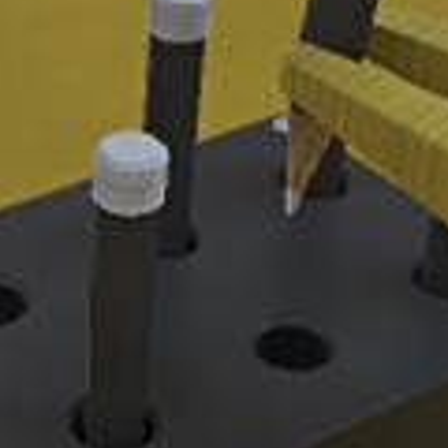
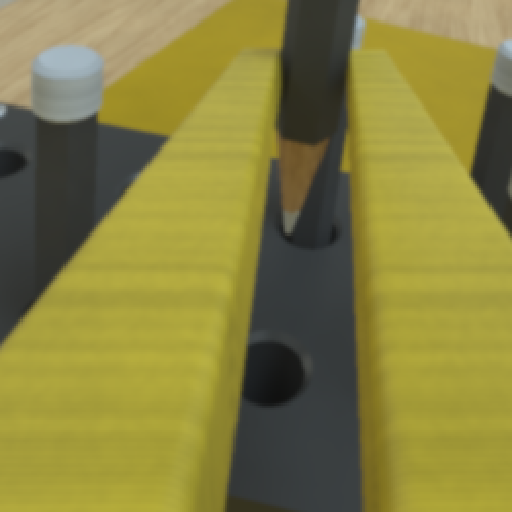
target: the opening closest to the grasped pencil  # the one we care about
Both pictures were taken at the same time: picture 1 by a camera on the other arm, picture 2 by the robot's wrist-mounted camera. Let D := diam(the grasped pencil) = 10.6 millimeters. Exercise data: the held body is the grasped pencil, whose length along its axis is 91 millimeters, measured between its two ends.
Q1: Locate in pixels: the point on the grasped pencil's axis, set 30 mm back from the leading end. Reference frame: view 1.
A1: (327, 61)
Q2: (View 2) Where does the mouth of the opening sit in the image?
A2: (268, 366)
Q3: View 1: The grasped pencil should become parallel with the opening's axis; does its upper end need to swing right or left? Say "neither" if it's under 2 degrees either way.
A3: Left
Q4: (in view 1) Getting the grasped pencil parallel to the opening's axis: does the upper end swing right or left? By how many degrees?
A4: Left, 5 degrees
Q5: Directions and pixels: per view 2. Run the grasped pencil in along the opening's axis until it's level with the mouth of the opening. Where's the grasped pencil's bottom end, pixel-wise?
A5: (272, 344)
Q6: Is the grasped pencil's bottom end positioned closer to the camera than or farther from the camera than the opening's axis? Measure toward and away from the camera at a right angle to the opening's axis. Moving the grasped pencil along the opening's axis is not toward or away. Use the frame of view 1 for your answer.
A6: Farther
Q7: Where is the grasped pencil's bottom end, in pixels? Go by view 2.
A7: (287, 230)
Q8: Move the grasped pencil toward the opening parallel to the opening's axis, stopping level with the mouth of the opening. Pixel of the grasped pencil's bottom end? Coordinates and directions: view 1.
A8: (273, 330)
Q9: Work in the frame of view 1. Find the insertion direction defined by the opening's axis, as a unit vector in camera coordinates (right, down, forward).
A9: [-0.05, 0.82, 0.56]
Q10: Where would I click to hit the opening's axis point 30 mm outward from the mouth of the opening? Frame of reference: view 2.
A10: (288, 223)
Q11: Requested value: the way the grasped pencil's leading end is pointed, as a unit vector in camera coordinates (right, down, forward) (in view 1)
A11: [-0.13, 0.77, 0.62]
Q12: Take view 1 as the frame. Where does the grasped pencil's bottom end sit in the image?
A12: (289, 212)
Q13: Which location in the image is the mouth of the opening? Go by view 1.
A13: (292, 343)
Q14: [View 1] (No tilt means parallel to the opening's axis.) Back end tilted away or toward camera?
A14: toward
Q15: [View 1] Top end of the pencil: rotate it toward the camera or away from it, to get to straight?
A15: Away
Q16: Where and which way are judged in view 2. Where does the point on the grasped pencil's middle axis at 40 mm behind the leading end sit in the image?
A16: (319, 27)
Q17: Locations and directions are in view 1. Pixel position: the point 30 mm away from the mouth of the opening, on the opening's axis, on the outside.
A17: (312, 199)
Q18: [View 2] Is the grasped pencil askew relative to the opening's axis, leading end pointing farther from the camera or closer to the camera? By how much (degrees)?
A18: Farther, 6 degrees
